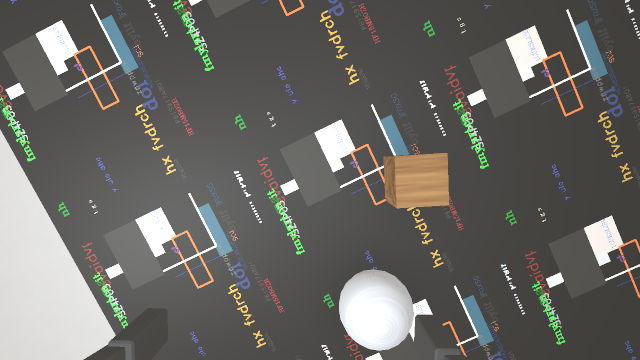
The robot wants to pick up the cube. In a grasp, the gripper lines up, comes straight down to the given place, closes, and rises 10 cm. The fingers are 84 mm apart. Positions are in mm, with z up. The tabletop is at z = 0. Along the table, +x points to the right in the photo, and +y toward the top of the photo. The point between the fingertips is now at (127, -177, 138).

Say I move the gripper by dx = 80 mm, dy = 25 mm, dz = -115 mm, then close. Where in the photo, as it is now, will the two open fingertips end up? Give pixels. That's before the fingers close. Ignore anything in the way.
(359, 201) and (473, 203)

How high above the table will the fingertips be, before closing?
23 mm

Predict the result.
It's held firmly, and lifts cleanly.
